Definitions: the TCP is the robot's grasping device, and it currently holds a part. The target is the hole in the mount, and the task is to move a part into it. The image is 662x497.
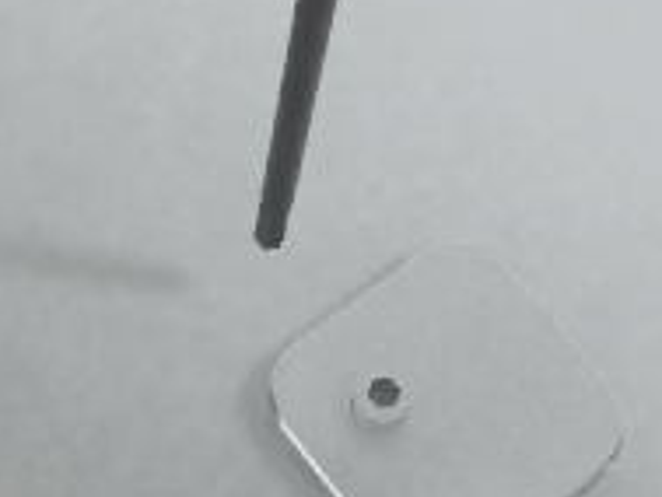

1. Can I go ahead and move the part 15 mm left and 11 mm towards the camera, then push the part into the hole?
Not yet. That move goes the wrong way. Tilt the part's top 2° away from the camera, pivoting on its leading end. Move the part 15 mm right and 11 mm towards the camera. Then slide it straight in.
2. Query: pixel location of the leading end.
(269, 236)
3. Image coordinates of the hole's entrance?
(384, 392)
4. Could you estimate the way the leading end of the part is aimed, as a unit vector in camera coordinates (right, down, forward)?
[-0.13, 0.47, 0.87]
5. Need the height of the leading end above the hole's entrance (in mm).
8
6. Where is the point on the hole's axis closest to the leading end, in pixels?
(392, 366)
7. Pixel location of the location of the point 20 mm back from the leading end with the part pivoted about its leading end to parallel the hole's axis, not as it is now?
(282, 150)
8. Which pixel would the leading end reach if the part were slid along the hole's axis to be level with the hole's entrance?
(265, 266)
